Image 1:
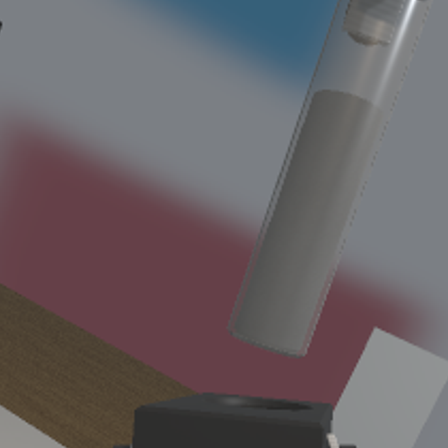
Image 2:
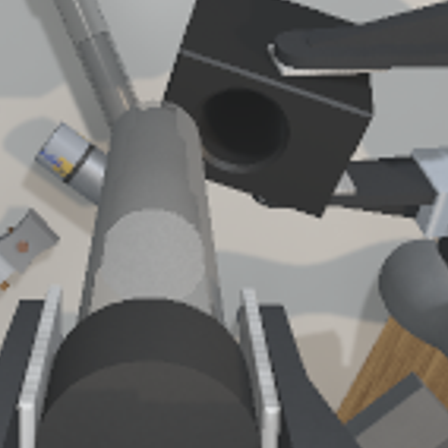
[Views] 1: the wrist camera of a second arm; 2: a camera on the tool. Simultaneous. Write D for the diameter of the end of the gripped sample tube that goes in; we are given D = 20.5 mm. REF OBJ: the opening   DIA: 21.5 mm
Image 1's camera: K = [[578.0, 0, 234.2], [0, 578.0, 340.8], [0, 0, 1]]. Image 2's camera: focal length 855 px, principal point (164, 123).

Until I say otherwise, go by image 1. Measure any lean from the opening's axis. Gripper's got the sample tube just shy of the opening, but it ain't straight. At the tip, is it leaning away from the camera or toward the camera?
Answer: Away
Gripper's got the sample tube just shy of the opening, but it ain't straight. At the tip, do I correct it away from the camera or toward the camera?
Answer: Toward
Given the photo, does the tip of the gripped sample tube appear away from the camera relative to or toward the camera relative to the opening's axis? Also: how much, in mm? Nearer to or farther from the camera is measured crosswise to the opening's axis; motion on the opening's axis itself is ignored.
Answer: away, 18.7 mm
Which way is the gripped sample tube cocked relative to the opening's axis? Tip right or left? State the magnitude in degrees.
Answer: left, 15°
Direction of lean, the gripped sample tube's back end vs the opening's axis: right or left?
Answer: right
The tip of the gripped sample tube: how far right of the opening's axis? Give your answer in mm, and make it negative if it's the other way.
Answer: 0.7
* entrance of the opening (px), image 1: (257, 403)
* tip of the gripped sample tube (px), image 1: (264, 345)
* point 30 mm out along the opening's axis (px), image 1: (267, 265)
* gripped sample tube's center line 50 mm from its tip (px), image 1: (333, 148)
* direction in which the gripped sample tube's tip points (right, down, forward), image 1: [-0.32, 0.94, 0.12]
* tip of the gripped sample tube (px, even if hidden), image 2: (155, 141)
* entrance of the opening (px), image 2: (239, 131)
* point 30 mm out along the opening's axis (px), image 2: (227, 204)
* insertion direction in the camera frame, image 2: [0.16, -0.51, 0.85]
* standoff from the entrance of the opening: 13.0 mm
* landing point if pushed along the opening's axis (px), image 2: (164, 113)
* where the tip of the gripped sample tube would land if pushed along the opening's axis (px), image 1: (261, 397)
